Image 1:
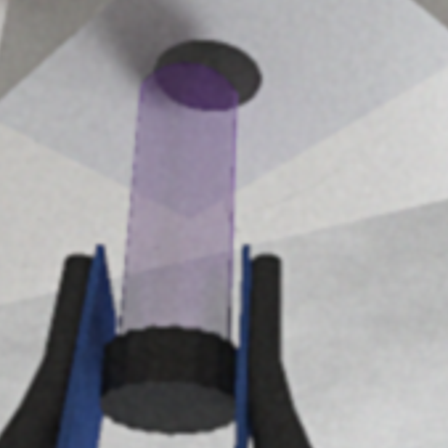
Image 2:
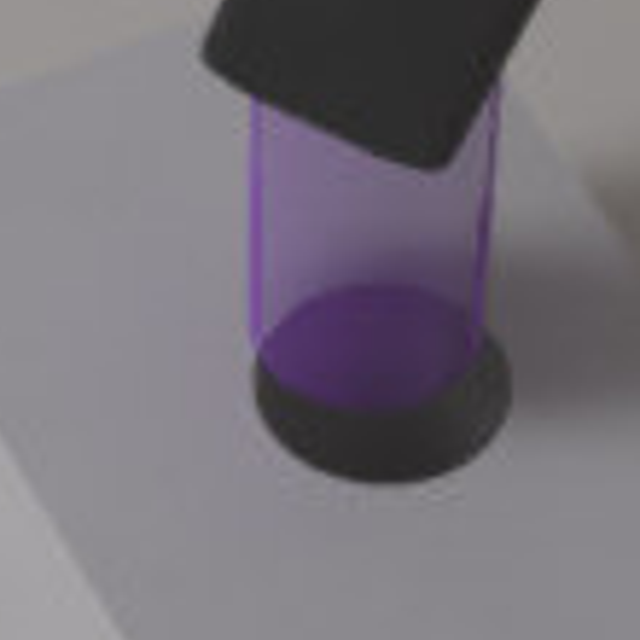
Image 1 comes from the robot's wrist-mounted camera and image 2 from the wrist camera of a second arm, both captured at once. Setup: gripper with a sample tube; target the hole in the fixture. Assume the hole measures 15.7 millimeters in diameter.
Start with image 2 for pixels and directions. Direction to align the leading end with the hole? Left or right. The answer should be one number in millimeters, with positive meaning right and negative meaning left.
+1.2

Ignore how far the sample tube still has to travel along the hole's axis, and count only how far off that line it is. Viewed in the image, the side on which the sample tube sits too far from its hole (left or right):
Left

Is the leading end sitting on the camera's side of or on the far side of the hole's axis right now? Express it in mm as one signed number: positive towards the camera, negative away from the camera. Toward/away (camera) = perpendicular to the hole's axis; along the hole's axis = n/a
-3.4
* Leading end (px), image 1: [188, 92]
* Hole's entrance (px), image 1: [208, 77]
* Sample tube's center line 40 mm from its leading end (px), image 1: [174, 338]
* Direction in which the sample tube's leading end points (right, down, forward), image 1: [0.00, -0.88, 0.47]
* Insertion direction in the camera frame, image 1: [0.03, -0.88, 0.47]
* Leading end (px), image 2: [365, 326]
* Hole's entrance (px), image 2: [382, 383]
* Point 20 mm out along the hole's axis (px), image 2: [396, 160]
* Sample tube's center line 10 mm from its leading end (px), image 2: [370, 220]
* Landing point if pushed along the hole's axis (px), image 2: [364, 338]
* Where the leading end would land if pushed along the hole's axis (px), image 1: [189, 86]
